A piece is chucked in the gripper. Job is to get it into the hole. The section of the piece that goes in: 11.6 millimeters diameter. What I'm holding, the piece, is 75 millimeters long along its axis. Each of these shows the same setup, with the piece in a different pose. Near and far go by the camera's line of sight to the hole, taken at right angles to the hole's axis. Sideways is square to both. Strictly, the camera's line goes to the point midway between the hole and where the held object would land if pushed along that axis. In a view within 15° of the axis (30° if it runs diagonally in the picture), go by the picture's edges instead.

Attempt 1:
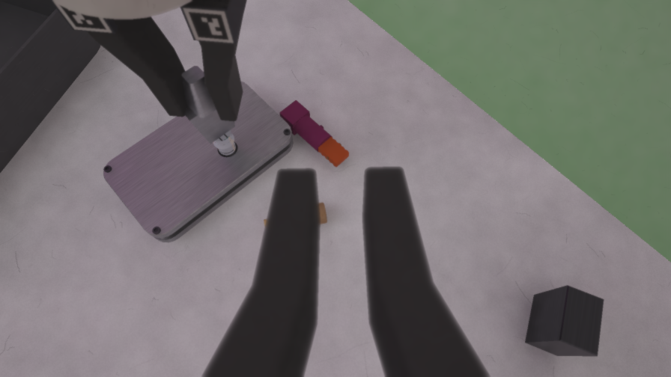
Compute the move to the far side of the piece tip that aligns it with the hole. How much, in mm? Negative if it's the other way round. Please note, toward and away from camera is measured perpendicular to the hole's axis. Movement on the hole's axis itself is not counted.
0.0
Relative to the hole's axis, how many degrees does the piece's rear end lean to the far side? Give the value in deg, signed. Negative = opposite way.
0.0
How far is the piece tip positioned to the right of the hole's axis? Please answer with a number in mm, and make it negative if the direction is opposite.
0.0
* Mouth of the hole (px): (227, 148)
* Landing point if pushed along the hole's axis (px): (227, 148)
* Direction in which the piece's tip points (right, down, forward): [-0.03, 0.40, 0.92]

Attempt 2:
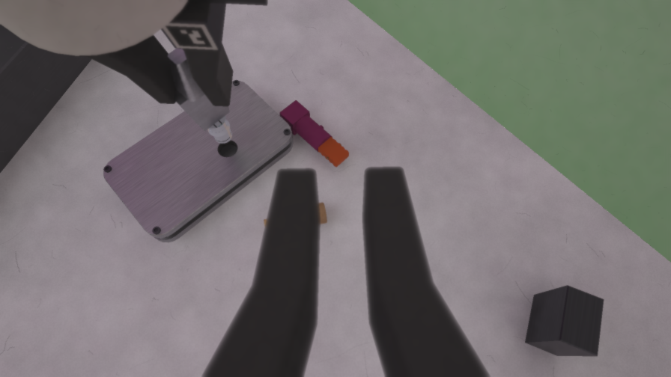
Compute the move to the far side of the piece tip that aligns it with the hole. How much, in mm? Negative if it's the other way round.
-1.7
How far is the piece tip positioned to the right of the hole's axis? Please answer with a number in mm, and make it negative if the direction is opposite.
1.0
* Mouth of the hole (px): (227, 148)
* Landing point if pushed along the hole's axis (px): (228, 146)
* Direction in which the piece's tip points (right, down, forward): [0.01, 0.40, 0.92]

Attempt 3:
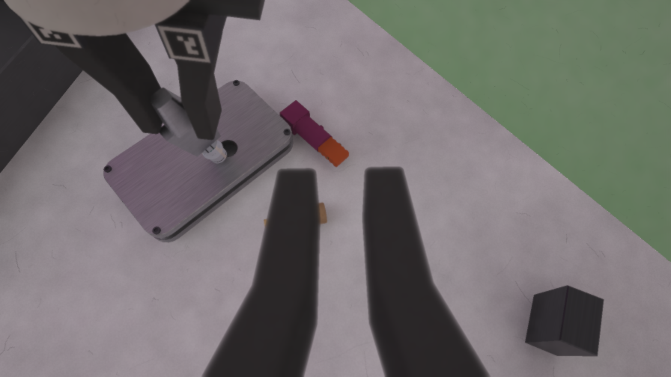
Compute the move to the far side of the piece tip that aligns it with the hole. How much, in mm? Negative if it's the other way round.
3.3
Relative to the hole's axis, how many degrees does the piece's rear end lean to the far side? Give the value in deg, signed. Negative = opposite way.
-2.2
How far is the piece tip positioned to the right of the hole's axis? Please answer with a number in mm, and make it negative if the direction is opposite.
-7.4
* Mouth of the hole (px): (227, 148)
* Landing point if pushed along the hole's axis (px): (219, 156)
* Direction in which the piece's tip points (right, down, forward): [0.09, 0.30, 0.95]
